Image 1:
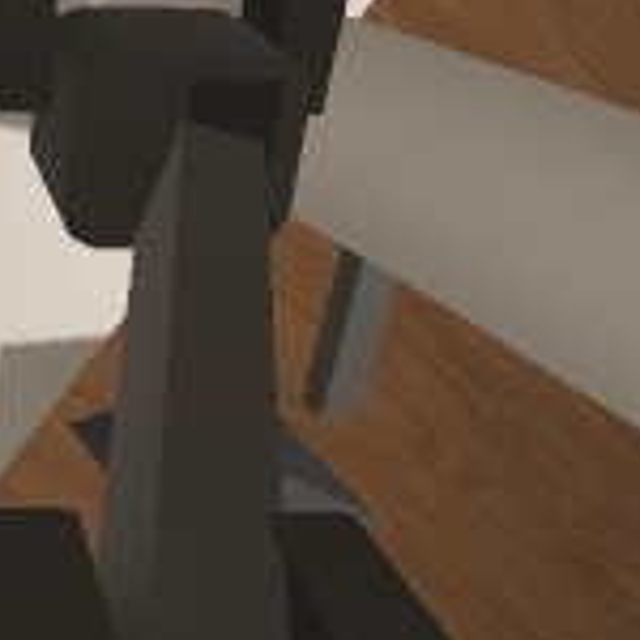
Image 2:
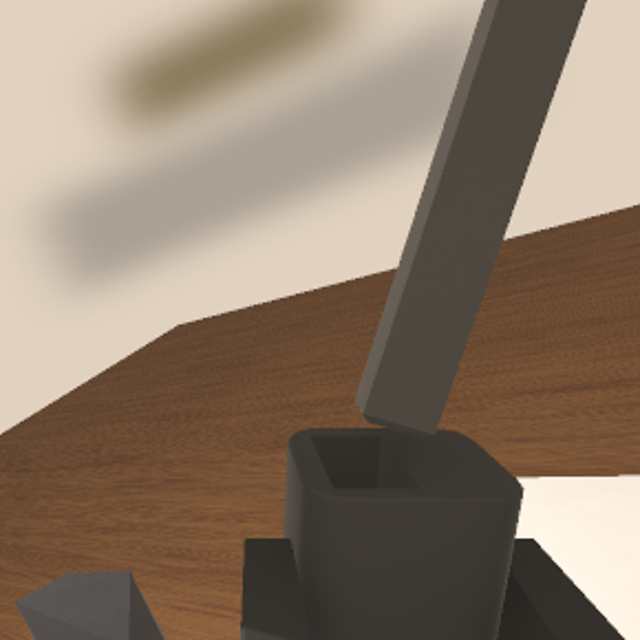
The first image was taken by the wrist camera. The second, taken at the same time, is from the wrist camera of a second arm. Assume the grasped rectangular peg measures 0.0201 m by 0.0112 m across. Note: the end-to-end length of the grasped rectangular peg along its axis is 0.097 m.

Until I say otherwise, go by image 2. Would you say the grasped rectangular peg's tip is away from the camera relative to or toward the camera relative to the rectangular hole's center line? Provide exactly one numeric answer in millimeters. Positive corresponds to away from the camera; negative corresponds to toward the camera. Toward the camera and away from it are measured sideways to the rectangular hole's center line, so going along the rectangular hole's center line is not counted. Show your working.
Image 2: leading end at [388, 422], rectangular hole at [359, 459]
Image 1: leading end at [197, 188], rectangular hole at [227, 152]
Let g be the gap along the axis, d the offset away from image 2's camera, and s the offset to the right in image 2
s ≈ 4.1 mm
In image 2 it looks 6.8 mm out along the axis: 0.92 g + 0.38 d - 0.01 s = 6.8
In image 1 it looks -6.3 mm across the axis (right is positive): -0.88 d - 0.47 s = -6.3
Solving: g = 5.4 mm, d = 5.0 mm
Final answer: 5.0

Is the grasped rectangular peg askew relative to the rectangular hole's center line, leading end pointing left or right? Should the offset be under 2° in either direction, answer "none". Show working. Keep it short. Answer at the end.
Leading end at [388, 422]
50 mm back along its center line: [489, 121]
If it were straight, that would be at [421, 96]
The difference has a component of 76.7 px right
At about 7.09 px/mm, that's 76.7 / 7.09 = 10.8 mm
Its rear end leans asin(10.8 / 50) = 12° that way, so its leading end points left
Final answer: Left

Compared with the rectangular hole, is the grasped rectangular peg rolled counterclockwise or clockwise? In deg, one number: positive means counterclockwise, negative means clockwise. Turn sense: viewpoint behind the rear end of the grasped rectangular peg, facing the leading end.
-11

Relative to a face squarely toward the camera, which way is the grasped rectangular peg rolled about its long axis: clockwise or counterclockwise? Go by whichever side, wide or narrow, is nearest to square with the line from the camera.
Counterclockwise

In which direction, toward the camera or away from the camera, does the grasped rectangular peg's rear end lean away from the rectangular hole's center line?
Away

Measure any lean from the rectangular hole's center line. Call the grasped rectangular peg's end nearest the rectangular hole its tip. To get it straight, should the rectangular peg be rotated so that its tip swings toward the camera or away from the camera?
Away from the camera
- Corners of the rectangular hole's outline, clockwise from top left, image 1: [192, 78], [285, 79], [260, 222], [171, 221]
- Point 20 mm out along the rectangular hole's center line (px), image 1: [274, 203]
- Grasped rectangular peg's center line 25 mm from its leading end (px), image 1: [193, 283]
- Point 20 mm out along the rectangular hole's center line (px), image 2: [370, 342]
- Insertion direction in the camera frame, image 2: [0.00, 0.95, 0.32]
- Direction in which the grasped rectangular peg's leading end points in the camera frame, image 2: [-0.27, 0.95, 0.17]
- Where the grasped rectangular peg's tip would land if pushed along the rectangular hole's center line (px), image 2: [385, 451]
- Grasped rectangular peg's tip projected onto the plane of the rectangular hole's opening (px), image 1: [187, 175]
